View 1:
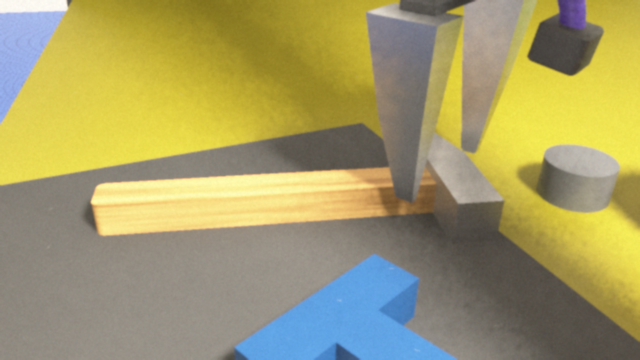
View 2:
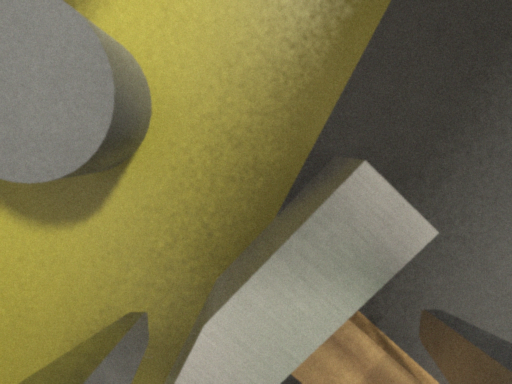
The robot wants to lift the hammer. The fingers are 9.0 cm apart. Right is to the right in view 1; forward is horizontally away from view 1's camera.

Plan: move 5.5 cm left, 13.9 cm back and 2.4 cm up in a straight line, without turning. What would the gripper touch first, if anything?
The hammer
